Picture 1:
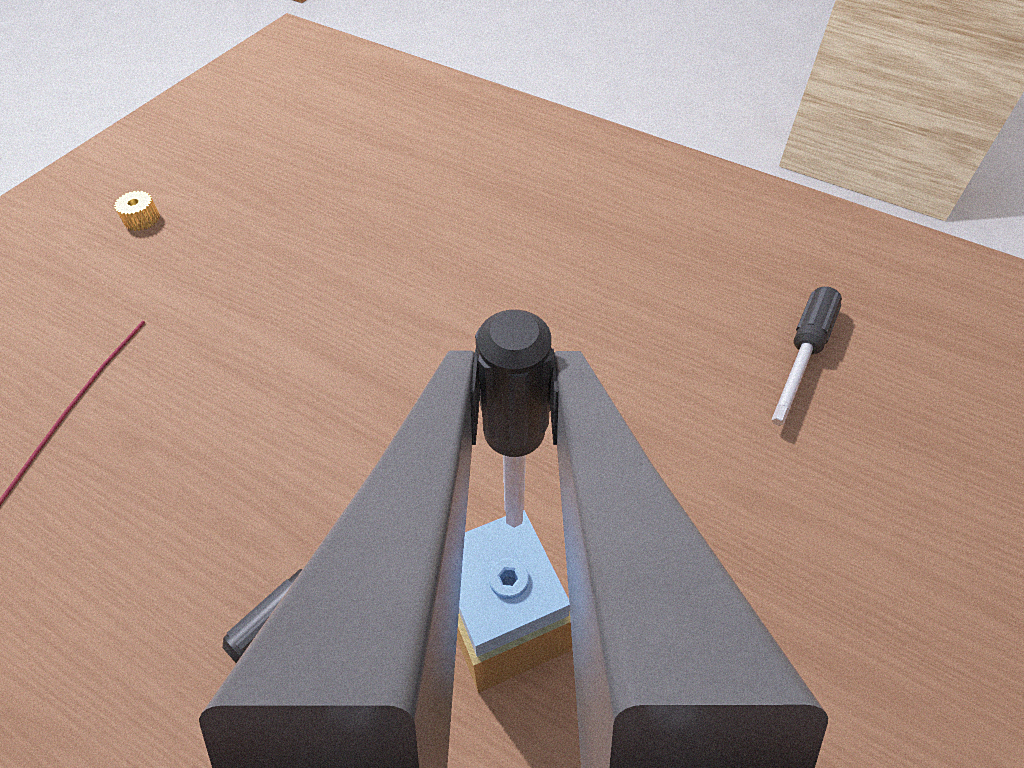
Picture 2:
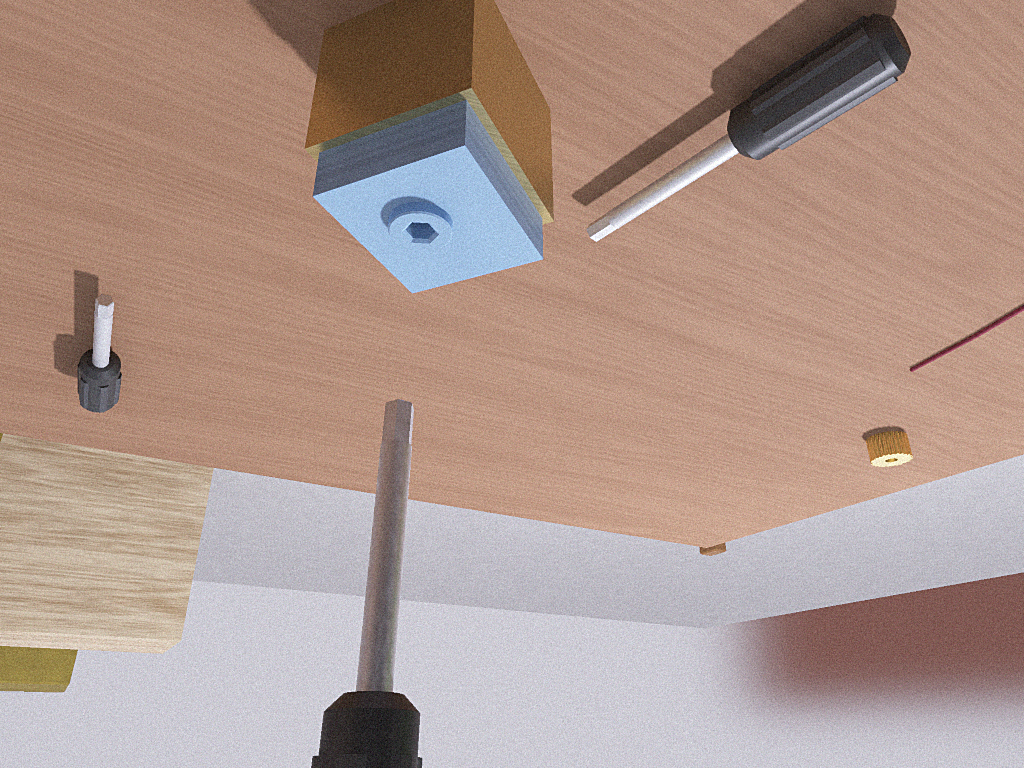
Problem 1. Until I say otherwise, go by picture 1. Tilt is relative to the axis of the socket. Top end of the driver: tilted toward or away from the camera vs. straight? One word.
toward
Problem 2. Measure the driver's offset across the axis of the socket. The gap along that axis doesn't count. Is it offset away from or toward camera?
Away
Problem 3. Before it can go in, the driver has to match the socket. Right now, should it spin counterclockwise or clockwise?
counterclockwise
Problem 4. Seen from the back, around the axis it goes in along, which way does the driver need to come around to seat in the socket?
Counterclockwise
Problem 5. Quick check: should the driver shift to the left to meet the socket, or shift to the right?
It should shift to the left.
